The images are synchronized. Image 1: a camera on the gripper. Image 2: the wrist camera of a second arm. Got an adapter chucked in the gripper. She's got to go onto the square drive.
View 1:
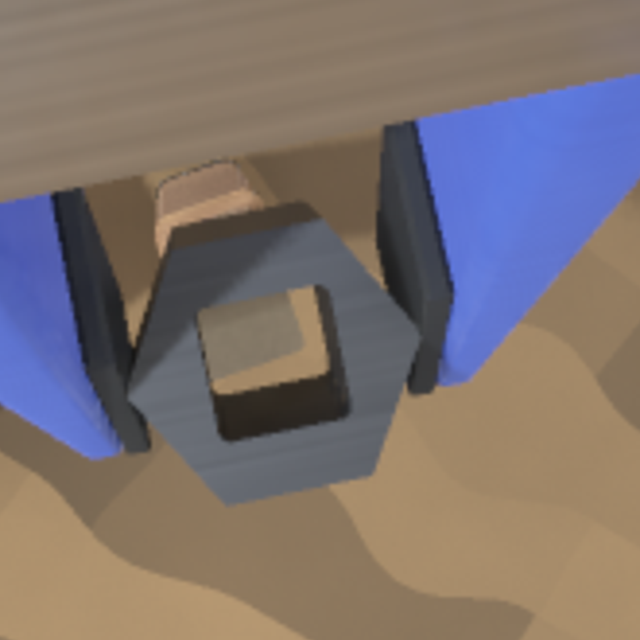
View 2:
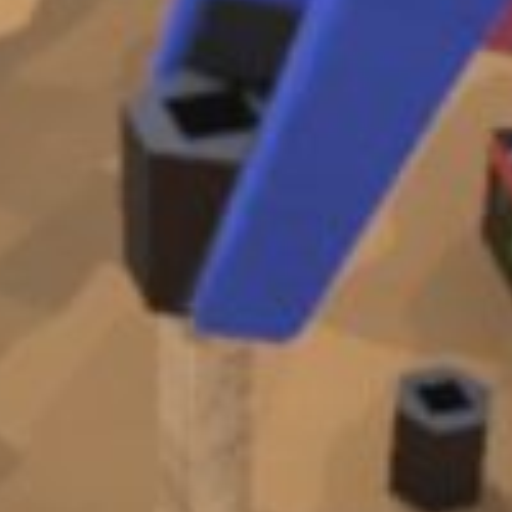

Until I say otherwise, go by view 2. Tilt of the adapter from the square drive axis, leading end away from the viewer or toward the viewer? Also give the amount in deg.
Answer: 0°
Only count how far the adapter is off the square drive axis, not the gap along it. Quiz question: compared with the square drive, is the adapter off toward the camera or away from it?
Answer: Toward it
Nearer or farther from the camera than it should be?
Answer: nearer
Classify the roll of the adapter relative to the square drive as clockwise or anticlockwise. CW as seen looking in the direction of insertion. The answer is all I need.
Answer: Clockwise
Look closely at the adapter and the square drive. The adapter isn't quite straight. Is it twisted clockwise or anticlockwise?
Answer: clockwise
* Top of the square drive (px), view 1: (237, 314)
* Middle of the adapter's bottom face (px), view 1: (260, 326)
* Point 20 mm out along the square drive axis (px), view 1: (245, 343)
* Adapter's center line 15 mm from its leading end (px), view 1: (268, 349)
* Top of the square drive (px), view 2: (207, 314)
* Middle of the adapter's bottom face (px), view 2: (209, 274)
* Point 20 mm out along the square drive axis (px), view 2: (210, 180)
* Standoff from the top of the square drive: 7.3 mm
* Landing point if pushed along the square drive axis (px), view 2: (208, 322)
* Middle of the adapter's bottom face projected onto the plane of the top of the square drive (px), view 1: (257, 316)
